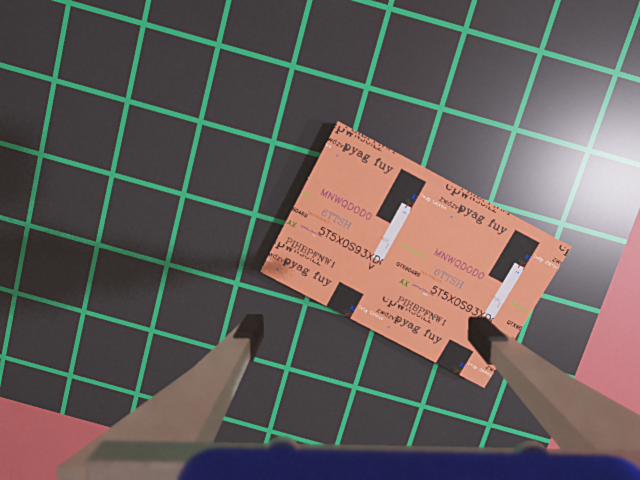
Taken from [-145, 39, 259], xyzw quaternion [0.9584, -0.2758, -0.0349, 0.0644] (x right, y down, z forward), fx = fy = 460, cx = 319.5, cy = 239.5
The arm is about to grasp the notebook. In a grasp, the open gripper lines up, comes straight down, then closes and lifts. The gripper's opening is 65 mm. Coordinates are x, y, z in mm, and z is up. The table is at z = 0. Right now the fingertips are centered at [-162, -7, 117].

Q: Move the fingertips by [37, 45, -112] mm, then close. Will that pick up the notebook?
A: No
